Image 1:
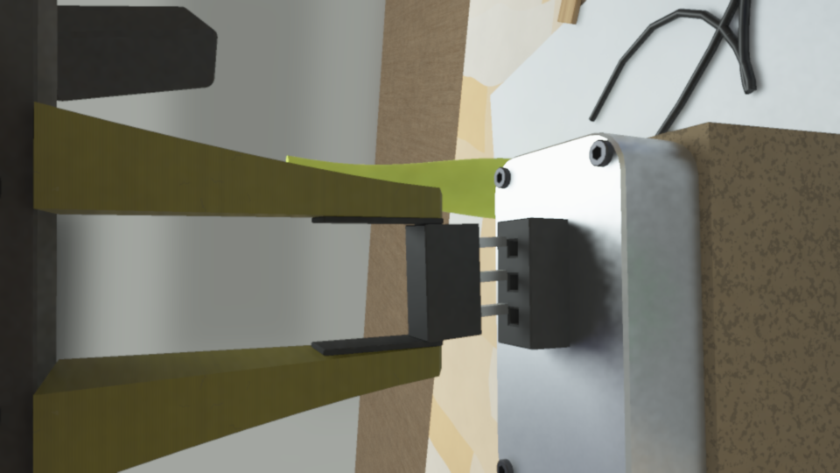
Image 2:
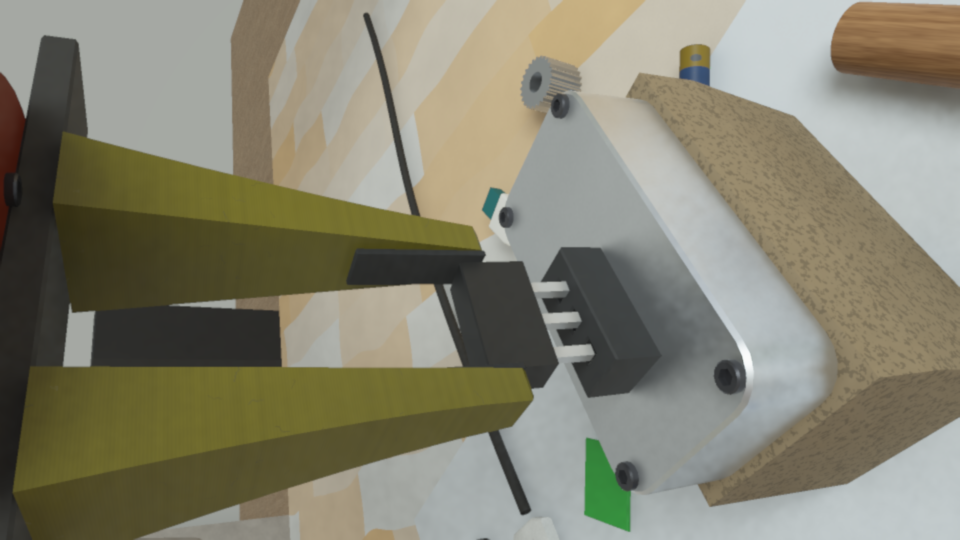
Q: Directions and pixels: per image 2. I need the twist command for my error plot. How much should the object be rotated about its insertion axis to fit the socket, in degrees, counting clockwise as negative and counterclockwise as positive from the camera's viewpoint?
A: 3°

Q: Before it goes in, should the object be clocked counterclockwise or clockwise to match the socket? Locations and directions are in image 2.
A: counterclockwise

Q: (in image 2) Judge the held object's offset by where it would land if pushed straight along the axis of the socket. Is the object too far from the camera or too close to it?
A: Too close to the camera, by 3.0 mm.

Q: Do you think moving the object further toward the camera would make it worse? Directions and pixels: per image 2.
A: Yes

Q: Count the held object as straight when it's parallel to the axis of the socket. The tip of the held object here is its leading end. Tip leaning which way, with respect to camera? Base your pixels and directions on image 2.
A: Toward the camera.

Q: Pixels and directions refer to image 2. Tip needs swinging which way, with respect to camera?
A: Away from the camera.
